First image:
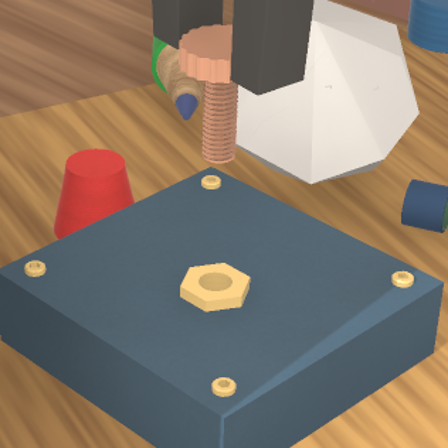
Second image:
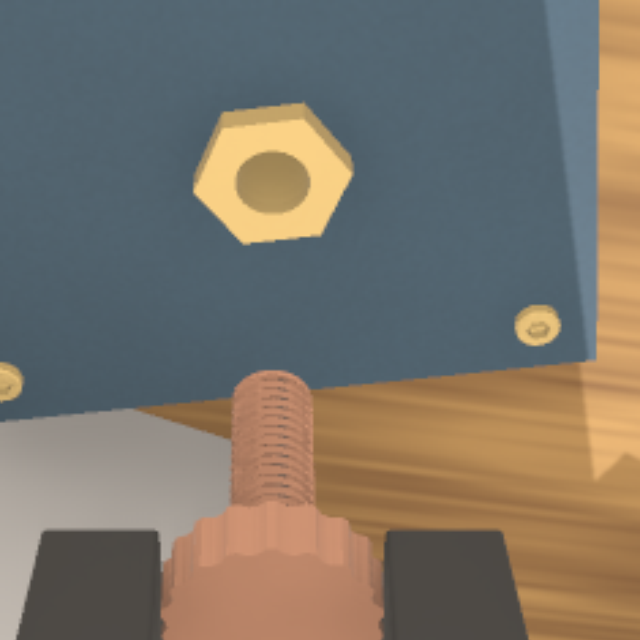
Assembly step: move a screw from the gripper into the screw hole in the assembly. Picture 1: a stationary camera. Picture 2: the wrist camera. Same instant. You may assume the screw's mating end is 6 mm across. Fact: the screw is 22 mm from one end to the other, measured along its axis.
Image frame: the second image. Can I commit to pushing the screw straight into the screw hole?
Yes. It's lined up and straight, so push it straight in.
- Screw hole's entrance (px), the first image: (215, 281)
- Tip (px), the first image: (218, 155)
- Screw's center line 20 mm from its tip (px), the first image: (222, 50)
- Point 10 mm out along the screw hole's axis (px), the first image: (216, 236)
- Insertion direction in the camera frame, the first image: [0.02, 0.81, 0.59]
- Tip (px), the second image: (272, 398)
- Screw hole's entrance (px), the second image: (272, 183)
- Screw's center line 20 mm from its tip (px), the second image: (272, 606)
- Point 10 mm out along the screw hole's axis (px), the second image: (272, 256)
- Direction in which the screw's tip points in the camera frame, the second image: [0.00, -0.73, 0.69]
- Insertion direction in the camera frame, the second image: [0.00, -0.73, 0.69]
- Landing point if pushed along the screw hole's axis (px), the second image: (272, 184)
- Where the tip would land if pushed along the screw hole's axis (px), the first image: (214, 281)

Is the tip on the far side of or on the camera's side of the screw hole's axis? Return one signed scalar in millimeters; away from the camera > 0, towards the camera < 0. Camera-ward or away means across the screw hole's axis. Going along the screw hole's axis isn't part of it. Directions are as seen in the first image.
0.0
